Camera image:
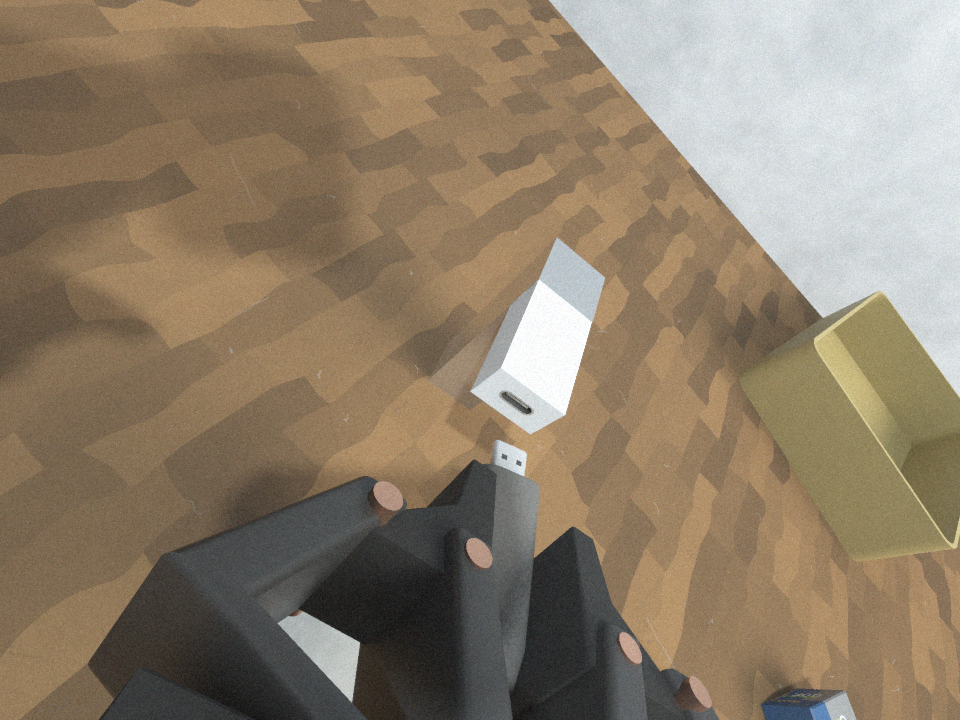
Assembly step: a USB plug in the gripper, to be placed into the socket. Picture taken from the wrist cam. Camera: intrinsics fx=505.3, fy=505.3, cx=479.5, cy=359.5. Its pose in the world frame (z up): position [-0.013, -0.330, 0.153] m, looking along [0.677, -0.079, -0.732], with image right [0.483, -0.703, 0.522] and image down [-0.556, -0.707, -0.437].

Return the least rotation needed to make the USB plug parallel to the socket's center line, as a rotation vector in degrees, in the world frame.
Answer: [0, 0, -12]

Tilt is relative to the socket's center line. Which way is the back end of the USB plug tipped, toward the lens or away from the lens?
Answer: Away from the lens

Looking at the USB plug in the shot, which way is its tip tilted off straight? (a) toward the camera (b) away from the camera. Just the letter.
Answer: a

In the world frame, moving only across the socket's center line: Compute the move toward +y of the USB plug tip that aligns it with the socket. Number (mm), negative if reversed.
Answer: -1.4

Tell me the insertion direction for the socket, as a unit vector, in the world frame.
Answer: [0.98, 0.21, 0.00]

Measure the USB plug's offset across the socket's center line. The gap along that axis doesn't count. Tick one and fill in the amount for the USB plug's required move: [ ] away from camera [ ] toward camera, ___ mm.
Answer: Away from camera, 8.1 mm

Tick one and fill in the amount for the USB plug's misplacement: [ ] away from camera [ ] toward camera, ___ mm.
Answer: Toward camera, 8.1 mm

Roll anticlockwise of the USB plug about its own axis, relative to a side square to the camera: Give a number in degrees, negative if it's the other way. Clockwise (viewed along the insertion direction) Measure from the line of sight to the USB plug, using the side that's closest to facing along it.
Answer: -31

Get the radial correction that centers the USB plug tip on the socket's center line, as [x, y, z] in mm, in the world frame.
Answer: [0.3, -1.4, -8.3]

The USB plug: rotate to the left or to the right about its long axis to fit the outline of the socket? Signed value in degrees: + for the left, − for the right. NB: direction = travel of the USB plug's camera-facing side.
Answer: 0

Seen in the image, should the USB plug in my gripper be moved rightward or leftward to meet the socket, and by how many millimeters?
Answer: Leftward, 2.2 mm

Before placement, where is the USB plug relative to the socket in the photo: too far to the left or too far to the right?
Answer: It's too far to the right.
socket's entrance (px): (516, 403)
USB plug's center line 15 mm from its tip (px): (500, 516)
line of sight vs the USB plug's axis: 63°
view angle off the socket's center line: 53°
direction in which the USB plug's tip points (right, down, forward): [0.16, -0.79, 0.59]
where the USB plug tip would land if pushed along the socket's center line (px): (532, 386)
